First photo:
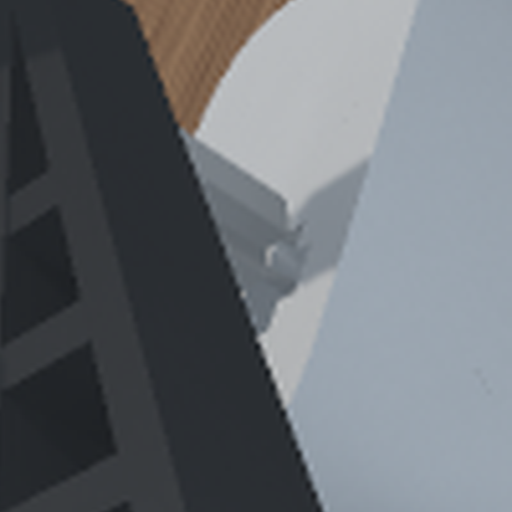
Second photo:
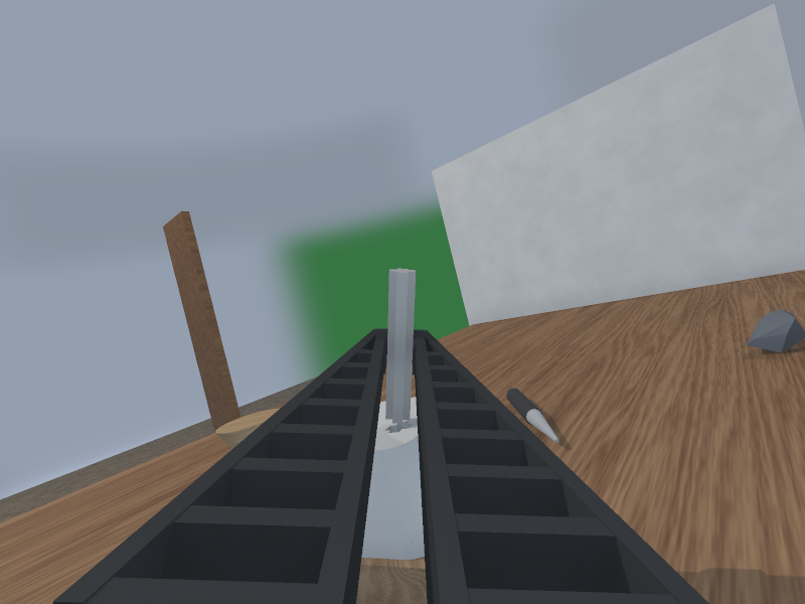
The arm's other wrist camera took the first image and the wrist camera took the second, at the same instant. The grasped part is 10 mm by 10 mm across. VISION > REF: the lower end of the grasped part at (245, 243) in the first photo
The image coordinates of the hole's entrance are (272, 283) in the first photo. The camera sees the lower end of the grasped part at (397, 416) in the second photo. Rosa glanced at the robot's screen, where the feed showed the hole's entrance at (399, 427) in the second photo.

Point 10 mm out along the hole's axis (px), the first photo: (176, 233)
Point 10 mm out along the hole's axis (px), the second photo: (393, 403)
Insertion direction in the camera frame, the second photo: [0.24, 0.97, 0.01]
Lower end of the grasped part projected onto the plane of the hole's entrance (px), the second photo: (399, 424)
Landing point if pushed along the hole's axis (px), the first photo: (276, 258)

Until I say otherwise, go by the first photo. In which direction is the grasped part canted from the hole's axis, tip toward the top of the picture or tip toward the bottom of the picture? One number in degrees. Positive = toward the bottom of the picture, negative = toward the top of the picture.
3.9

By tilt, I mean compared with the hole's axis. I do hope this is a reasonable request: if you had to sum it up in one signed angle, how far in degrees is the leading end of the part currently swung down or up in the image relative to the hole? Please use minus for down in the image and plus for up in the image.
-3.9°

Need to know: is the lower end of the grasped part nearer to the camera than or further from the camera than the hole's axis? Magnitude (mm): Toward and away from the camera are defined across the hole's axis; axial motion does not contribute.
2 mm further

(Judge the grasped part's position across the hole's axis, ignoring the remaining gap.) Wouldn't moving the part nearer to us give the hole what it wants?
Yes

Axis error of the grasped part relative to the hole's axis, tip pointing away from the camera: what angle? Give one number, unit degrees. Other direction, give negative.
19.8

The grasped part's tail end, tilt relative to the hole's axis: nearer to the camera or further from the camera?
Nearer

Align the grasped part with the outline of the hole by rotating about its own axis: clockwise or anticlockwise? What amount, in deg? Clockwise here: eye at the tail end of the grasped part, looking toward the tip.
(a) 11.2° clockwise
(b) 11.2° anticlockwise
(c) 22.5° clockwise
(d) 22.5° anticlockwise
c

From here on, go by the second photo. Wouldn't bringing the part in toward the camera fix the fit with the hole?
Yes

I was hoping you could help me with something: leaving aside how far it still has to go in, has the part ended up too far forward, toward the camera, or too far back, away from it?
back
